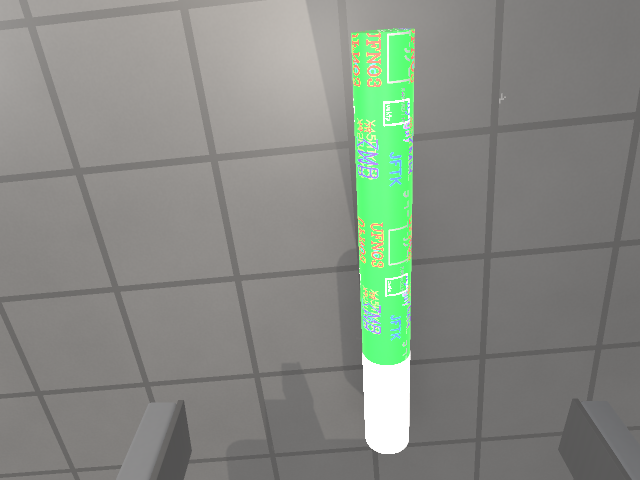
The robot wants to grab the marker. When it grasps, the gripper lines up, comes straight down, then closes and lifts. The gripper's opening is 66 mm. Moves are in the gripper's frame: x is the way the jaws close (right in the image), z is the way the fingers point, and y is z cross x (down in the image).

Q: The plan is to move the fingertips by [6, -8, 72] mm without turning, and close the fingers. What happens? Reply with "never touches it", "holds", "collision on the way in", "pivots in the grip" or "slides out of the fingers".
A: holds

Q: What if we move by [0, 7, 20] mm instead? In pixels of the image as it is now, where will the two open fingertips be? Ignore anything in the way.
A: [213, 379] and [516, 378]

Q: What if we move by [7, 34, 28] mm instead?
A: [256, 439] and [514, 438]
